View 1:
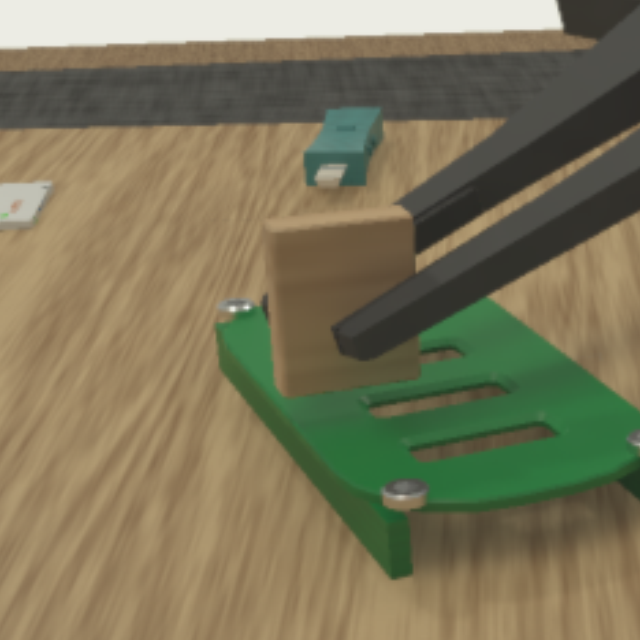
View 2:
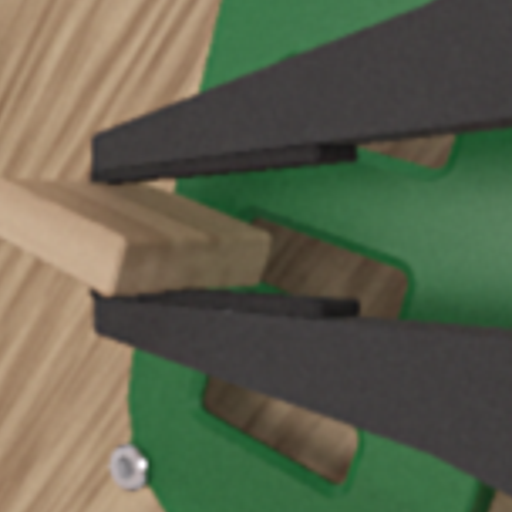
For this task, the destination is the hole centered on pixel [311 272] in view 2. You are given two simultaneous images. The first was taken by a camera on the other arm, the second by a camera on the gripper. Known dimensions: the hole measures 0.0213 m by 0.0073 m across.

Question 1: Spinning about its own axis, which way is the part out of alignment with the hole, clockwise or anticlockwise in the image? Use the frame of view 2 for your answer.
It's out clockwise.
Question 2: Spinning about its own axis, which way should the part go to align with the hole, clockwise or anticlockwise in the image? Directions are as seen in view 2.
It should go anticlockwise.
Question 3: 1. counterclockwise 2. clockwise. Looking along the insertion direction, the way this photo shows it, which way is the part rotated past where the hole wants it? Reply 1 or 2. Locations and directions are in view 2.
2
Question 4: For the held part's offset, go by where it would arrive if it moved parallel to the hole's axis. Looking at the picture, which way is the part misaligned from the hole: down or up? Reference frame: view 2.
Up
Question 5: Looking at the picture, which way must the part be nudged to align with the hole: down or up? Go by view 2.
Down
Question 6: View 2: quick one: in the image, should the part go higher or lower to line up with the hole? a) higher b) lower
b
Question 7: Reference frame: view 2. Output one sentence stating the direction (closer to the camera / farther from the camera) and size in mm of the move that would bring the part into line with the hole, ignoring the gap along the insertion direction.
Move it 12.4 mm closer to the camera.
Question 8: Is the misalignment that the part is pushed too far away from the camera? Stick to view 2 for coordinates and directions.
Yes
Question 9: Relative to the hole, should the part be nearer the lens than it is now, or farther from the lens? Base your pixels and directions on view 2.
Nearer
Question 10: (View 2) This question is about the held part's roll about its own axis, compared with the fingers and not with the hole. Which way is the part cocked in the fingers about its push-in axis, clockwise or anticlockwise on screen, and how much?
clockwise, 21°
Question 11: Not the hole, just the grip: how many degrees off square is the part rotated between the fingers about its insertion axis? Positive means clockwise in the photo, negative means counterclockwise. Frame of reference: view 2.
21°
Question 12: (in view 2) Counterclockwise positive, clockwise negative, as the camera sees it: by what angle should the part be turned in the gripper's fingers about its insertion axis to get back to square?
21°
